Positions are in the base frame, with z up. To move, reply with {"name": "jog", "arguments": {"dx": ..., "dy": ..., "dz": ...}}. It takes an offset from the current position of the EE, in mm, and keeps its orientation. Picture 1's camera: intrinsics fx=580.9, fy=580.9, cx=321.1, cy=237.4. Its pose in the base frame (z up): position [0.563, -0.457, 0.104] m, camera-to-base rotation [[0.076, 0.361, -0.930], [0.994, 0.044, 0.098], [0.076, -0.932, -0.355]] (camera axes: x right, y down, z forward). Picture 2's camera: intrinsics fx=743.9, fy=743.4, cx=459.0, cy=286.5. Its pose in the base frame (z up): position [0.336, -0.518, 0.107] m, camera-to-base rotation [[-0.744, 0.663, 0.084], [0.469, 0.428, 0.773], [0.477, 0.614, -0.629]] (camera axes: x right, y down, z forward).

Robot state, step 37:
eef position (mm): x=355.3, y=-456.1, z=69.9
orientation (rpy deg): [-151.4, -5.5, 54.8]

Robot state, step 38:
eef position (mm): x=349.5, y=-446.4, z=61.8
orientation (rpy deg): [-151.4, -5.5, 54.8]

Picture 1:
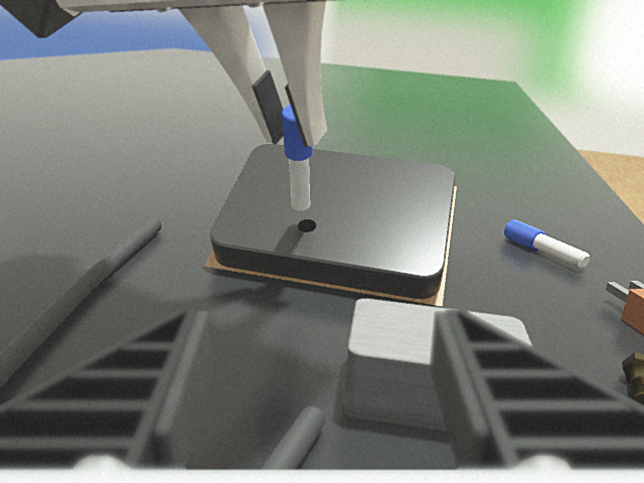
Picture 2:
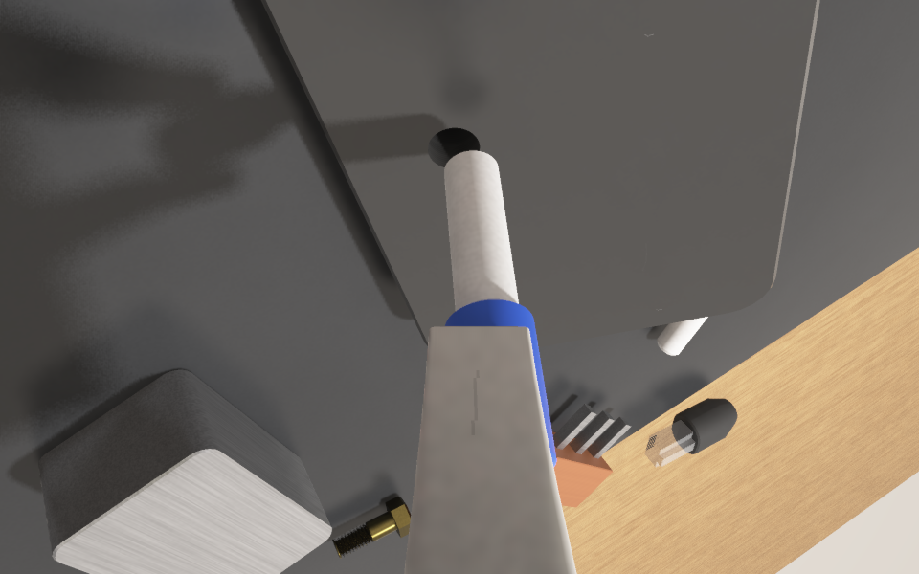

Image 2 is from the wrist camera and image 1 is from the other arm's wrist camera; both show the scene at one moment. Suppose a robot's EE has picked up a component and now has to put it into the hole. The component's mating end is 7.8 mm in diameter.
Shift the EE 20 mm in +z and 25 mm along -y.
{"name": "jog", "arguments": {"dx": 0.0, "dy": -25.0, "dz": 20.0}}
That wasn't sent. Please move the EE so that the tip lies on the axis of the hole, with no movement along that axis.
{"name": "jog", "arguments": {"dx": 3.2, "dy": 2.1, "dz": -1.2}}
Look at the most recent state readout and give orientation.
[-151.4, -5.5, 54.8]
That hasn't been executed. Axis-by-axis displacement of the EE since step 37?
x=-5.8, y=9.7, z=-8.1
